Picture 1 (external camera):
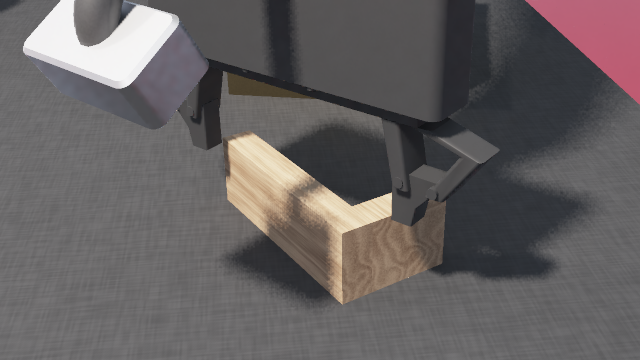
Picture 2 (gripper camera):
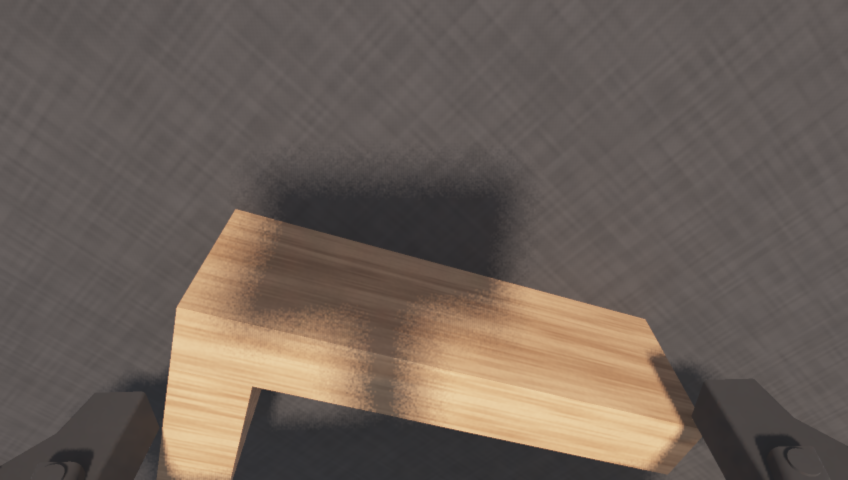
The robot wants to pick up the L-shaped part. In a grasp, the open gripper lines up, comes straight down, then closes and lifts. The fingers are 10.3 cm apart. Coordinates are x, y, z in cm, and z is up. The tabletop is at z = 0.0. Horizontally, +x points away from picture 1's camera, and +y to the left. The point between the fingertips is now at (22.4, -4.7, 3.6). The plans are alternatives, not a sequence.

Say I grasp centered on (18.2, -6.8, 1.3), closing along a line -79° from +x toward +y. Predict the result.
It slips out as the fingers close.

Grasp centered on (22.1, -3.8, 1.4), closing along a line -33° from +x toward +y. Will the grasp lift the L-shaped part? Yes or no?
Yes

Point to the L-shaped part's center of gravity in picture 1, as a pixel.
(319, 216)

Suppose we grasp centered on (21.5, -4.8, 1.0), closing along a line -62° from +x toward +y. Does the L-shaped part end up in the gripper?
Yes.

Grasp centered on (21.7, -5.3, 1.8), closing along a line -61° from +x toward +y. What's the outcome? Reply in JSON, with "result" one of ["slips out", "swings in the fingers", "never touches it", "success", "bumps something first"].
{"result": "success"}

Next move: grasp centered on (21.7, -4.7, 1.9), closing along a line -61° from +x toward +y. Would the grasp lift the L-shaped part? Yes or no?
Yes

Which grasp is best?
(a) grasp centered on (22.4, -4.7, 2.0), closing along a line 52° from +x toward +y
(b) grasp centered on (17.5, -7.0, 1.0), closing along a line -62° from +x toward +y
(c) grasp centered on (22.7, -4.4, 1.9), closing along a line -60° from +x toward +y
(c)

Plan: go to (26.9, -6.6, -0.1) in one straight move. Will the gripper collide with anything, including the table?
Yes

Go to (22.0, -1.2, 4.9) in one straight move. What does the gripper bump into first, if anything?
Nothing

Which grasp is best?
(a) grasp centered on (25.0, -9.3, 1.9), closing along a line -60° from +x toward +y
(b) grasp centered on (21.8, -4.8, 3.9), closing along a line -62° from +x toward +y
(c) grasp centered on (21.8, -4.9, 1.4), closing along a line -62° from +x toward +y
(c)
